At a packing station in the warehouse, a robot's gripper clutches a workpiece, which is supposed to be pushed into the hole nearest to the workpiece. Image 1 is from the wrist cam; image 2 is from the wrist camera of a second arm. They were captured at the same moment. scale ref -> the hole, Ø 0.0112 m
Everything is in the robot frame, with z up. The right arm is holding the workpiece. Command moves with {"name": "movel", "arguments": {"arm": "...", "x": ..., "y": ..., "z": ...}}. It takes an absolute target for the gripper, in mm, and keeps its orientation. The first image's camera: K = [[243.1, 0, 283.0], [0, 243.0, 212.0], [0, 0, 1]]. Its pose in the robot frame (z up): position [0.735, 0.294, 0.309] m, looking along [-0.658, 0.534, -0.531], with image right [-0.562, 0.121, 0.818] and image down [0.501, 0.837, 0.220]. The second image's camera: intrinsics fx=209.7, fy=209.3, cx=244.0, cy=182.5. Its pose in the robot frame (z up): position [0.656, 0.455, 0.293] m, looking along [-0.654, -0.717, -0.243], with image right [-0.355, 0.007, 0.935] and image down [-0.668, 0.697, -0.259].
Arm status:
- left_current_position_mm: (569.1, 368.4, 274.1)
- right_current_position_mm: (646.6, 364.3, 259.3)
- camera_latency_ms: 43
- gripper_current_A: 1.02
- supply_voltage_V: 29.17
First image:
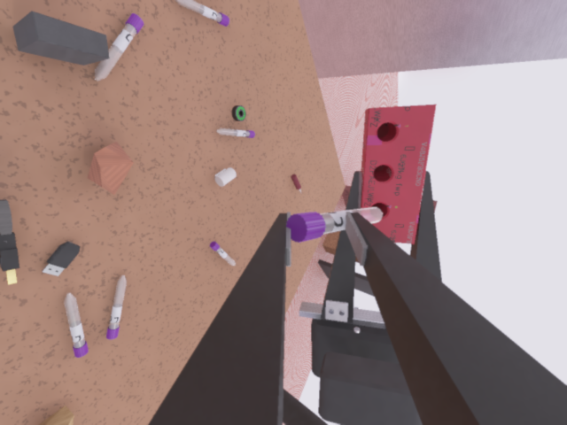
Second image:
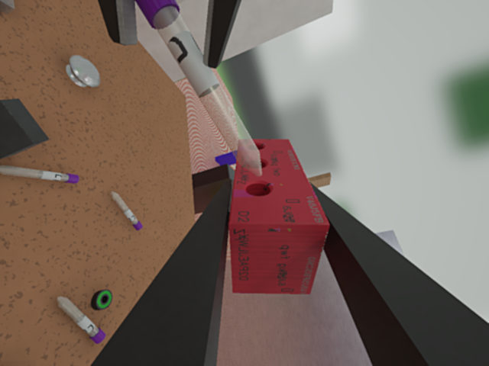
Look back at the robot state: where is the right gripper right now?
(646.6, 364.3, 259.3)
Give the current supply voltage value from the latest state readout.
29.17 V
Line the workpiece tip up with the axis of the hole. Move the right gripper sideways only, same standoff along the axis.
{"name": "movel", "arguments": {"arm": "right", "x": 646.8, "y": 364.6, "z": 258.9}}
